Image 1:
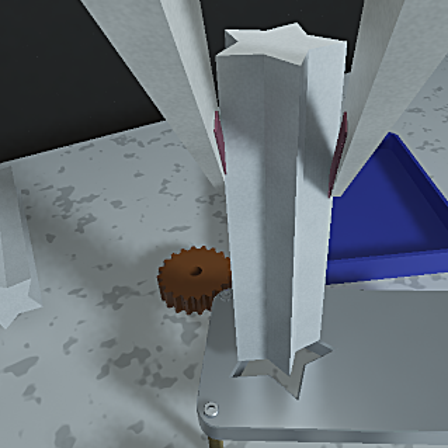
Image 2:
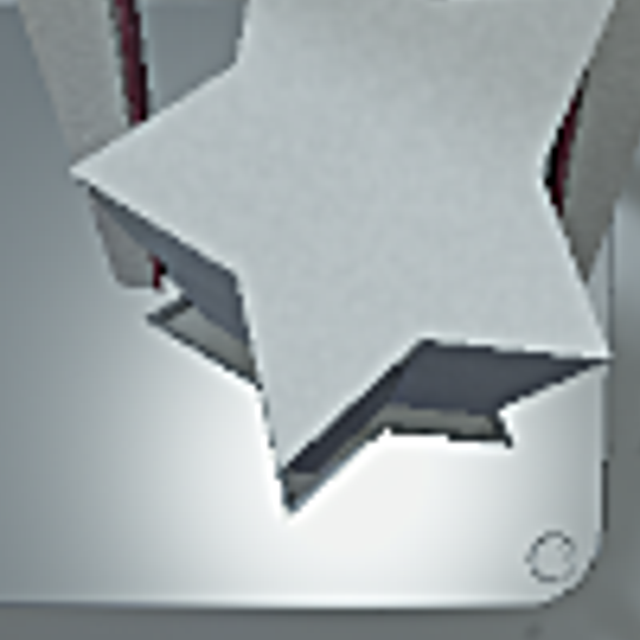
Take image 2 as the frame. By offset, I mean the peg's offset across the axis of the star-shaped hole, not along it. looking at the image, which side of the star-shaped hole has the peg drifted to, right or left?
right
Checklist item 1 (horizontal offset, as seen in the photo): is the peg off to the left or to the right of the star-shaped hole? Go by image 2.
Right
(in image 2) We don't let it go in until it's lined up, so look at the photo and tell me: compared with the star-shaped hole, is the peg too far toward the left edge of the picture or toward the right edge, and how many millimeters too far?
Toward the right edge, 1.2 mm
